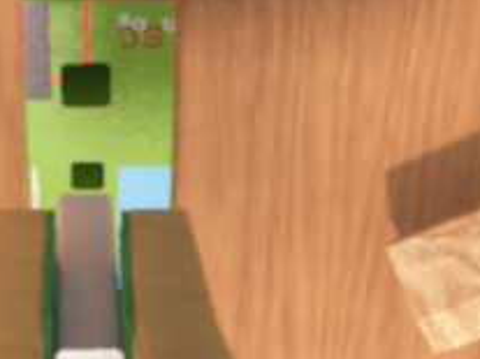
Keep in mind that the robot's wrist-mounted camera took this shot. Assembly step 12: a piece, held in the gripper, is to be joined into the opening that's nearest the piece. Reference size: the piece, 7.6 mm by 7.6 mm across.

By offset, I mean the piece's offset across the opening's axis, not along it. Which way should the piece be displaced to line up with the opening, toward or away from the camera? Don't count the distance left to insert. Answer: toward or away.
away
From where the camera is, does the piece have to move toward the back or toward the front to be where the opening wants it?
back
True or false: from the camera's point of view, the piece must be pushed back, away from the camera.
True
